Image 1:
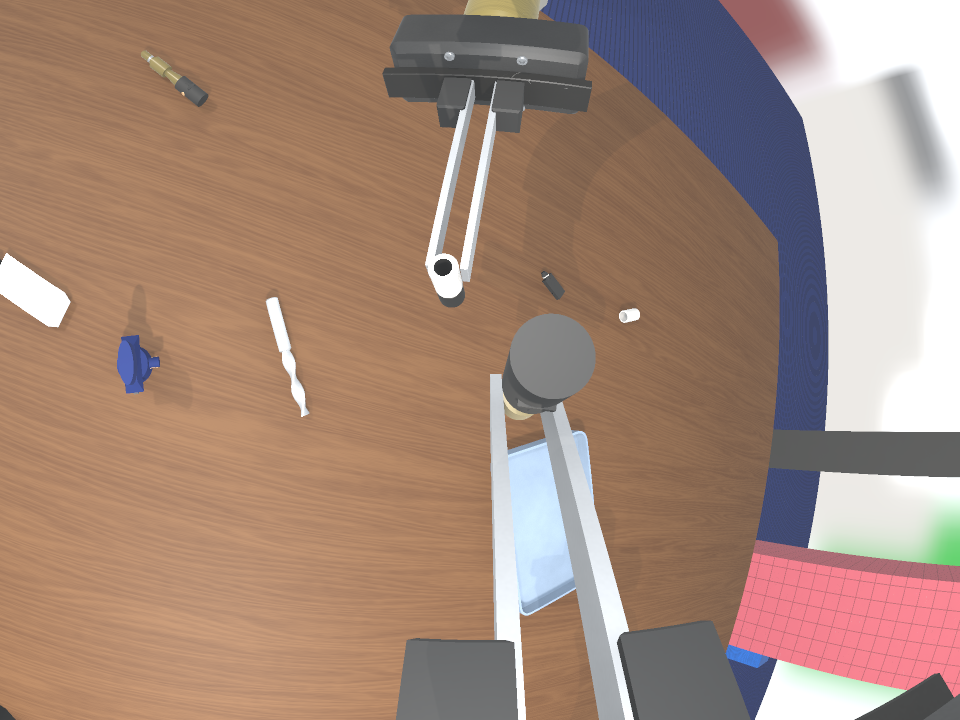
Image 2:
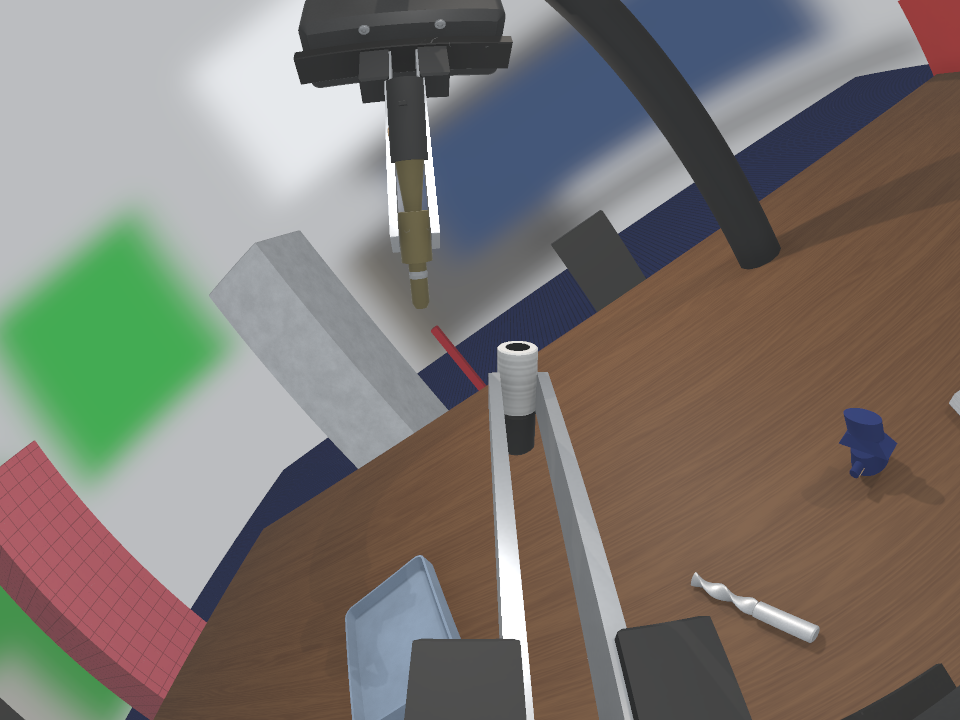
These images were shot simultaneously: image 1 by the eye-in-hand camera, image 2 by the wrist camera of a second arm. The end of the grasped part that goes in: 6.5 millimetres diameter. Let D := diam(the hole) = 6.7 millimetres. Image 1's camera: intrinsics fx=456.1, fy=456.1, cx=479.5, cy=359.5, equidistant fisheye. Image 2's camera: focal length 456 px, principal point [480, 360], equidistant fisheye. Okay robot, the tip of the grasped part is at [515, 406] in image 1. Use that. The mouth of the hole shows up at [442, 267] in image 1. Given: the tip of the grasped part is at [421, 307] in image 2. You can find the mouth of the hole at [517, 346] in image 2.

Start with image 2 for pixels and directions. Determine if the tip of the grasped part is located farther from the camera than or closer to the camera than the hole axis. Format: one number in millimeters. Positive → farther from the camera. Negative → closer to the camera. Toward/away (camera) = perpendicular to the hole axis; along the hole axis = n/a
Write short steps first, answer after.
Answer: Image 2: leading end at [421, 307], hole at [517, 346]
Image 1: leading end at [515, 406], hole at [442, 267]
Let g be the gap along the axis, d the offset away from image 2's camera, and s the offset to the right in image 2
s ≈ -29.6 mm
In image 2 it looks 14.0 mm out along the axis: 0.95 g + 0.32 d + 0.04 s = 14.0
In image 1 it looks -49.5 mm out along the axis: 0.4 g - 0.84 d + 0.37 s = -49.5
Solving: g = 0.5 mm, d = 46.1 mm
Answer: 46.1
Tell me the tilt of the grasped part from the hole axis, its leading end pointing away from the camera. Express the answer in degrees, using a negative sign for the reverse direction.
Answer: 0
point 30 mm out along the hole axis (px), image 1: [430, 228]
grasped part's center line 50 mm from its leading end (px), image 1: [530, 385]
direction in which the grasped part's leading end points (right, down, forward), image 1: [0.01, 0.19, 0.98]
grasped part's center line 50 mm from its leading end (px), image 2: [410, 169]
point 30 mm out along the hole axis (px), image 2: [518, 235]
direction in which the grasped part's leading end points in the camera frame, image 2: [0.05, 0.93, 0.36]
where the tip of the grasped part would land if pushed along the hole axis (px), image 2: [421, 308]
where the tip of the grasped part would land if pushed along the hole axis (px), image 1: [515, 406]
